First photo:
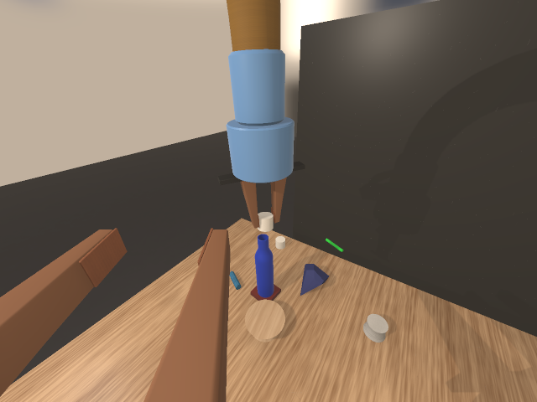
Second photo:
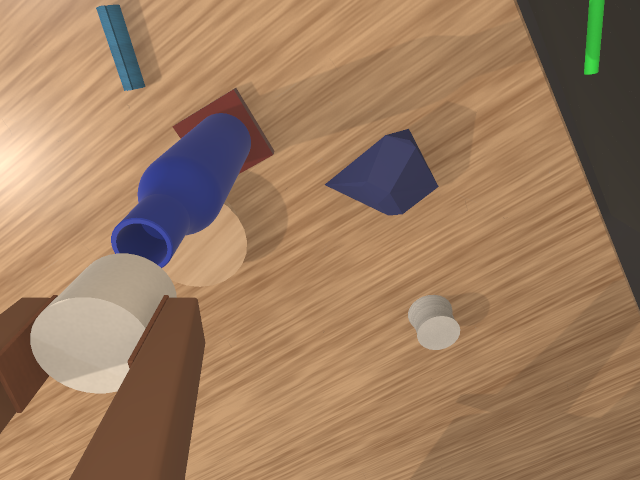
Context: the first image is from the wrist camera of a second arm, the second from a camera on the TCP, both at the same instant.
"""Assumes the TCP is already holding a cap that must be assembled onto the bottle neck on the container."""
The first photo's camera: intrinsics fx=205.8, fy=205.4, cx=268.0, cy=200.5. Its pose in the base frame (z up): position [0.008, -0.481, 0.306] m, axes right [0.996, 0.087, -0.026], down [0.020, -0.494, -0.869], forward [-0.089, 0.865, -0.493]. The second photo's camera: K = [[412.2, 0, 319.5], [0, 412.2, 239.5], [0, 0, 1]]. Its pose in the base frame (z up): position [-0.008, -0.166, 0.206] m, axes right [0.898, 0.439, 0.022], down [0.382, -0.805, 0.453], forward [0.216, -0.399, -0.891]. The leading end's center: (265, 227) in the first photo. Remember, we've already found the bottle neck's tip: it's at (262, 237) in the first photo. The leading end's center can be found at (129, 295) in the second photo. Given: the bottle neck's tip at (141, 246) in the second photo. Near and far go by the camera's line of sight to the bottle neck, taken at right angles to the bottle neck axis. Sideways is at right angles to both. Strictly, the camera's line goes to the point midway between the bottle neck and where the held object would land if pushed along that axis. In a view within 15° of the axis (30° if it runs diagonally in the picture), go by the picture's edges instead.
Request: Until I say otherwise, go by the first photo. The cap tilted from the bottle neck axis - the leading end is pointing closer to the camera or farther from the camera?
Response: closer
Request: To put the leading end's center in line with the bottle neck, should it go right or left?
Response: left
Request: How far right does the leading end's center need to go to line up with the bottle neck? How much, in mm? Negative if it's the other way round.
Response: -4
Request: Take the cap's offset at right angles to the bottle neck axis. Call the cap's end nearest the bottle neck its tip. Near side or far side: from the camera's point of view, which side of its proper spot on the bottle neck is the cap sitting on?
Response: Near side
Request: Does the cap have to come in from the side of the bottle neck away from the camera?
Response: No
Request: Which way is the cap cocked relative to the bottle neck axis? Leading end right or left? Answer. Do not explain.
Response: left
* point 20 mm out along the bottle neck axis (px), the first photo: (262, 226)
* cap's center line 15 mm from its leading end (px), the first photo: (265, 218)
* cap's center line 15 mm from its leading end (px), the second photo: (104, 331)
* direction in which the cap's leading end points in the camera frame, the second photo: [-0.08, -0.37, 0.92]
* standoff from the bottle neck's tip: 20 mm
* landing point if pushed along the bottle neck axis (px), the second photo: (155, 256)
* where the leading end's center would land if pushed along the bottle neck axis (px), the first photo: (265, 238)
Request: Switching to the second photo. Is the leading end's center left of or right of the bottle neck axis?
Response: right
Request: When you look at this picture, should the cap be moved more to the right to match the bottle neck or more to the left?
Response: left
